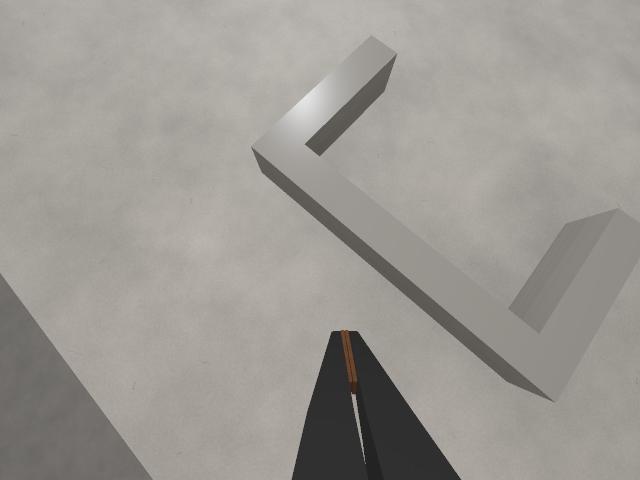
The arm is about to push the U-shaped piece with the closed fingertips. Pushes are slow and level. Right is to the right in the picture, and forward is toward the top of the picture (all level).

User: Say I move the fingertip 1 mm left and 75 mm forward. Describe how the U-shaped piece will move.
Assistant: It slides, and turns clockwise by about 15° (seen from above).
